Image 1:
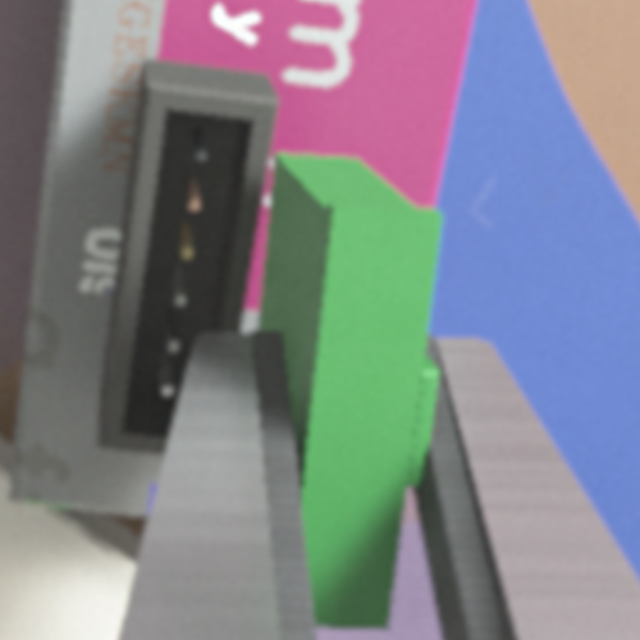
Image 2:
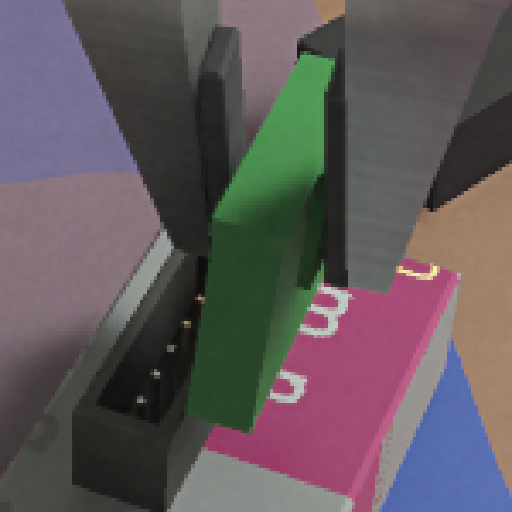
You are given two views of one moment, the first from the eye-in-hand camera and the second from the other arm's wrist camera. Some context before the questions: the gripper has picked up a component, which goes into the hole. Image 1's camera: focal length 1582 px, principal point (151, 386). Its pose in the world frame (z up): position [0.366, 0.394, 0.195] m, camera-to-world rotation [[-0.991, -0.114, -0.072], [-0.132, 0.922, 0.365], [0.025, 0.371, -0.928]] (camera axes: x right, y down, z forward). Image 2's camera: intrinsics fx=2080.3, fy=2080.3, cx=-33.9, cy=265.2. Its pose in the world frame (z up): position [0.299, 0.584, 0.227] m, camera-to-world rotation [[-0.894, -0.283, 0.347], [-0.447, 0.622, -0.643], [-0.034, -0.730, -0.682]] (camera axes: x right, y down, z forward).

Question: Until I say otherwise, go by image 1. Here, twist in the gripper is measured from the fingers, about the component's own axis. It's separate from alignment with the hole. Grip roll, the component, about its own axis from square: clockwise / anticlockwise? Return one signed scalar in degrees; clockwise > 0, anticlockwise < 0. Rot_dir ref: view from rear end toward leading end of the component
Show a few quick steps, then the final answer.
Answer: Across its leading end, its midline runs from (257, 322) to (336, 326)
Square in the fingers, that would run from (257, 324) to (337, 324)
So it's rolled about 3° clockwise
Answer: +3

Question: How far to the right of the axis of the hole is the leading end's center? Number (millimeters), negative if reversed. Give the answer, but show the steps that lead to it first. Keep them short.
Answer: Leading end at (297, 324), hole at (185, 282)
Gap along the axis ≈ 3.0 mm
Pushed straight in, it lands at (293, 312)
Its miss has a component of 98.0 px to the right
Scale that way ≈ 11.91 px/mm
Offset = 98.0 / 11.91 = 8.2 mm
Answer: +8.2

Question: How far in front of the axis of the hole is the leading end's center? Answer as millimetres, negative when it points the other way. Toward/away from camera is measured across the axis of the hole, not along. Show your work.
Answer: Image 1: leading end at (297, 324), hole at (185, 282)
Image 2: leading end at (259, 340), hole at (179, 325)
Let g be the gap along the axis, d the offset away from image 1's camera, and s the offset to the right in image 1
s ≈ 8.2 mm
In image 1 it looks 4.8 mm out along the axis: 0.31 g + 0.95 d - 0.09 s = 4.8
In image 2 it looks -1.1 mm out along the axis: 0.71 g - 0.7 d + 0.02 s = -1.1
Solving: g = 3.0 mm, d = 4.9 mm
Answer: -4.9

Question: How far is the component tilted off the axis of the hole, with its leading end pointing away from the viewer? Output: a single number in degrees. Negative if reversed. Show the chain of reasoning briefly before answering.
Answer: If it were straight, the component would be seen about 21° from end-on
It's seen about 19° from end-on
Its rear end leans 21 - 19 = 2° toward the viewer, so its leading end points away from the viewer
Answer: +2

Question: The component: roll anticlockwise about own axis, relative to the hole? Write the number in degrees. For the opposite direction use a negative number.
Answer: +3

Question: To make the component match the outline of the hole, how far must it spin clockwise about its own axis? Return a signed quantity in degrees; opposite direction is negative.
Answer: +3

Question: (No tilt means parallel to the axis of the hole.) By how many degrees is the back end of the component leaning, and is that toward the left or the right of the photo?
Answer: 4°, toward the right.

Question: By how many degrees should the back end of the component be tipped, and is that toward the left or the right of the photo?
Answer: 4°, toward the left.
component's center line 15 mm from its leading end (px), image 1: (331, 379)
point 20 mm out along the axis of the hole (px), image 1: (197, 368)
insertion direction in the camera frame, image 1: [-0.03, -0.37, 0.93]
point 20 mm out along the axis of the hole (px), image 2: (186, 184)
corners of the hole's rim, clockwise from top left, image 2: (198, 234), (259, 252), (158, 425), (94, 404)
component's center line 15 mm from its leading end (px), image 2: (279, 229)
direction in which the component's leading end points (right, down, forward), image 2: [-0.04, 0.76, 0.65]
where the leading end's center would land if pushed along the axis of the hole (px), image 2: (257, 360)
